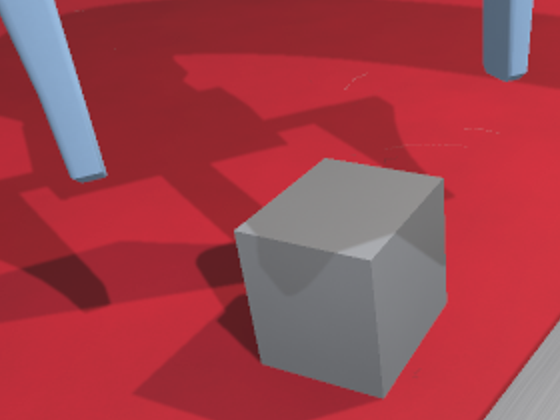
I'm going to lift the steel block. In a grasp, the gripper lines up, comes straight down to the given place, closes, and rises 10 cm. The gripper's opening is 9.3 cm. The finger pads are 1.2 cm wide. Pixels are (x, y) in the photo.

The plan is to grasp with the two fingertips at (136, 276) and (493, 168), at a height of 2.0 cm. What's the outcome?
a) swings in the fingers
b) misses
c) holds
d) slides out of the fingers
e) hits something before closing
d
